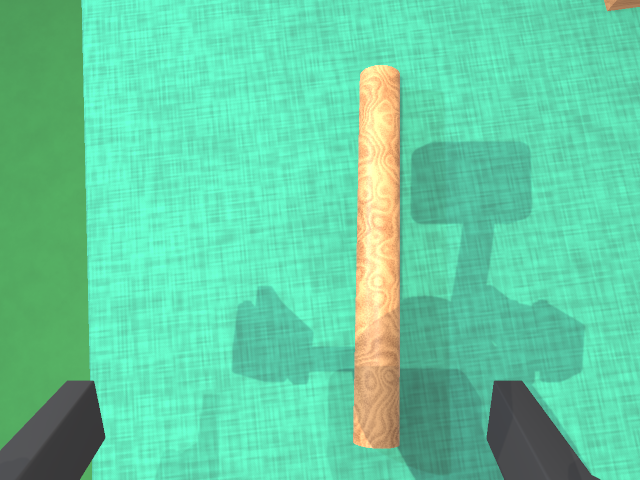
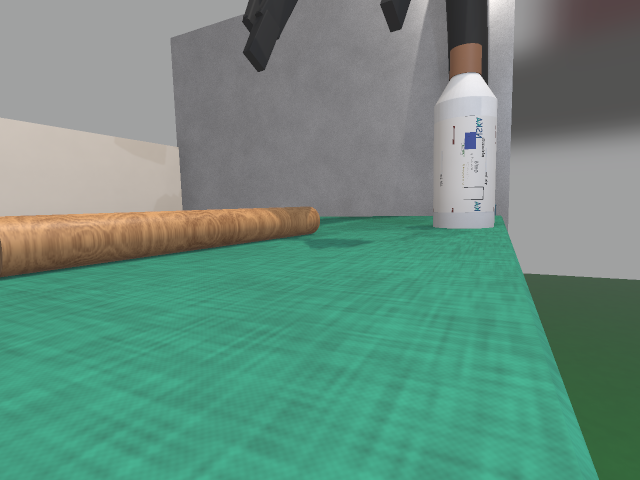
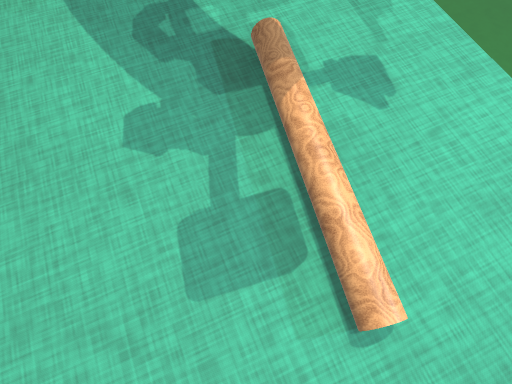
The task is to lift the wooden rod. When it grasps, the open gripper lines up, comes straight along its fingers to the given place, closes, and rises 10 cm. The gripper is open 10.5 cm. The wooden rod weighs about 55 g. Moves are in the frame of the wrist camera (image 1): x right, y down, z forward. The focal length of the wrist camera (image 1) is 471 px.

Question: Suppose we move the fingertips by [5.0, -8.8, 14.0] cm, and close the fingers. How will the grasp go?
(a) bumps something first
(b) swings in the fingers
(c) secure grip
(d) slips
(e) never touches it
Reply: c

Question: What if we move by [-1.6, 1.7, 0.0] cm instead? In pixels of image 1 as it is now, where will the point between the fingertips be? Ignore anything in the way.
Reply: [232, 473]

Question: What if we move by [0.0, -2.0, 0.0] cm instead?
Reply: [293, 337]
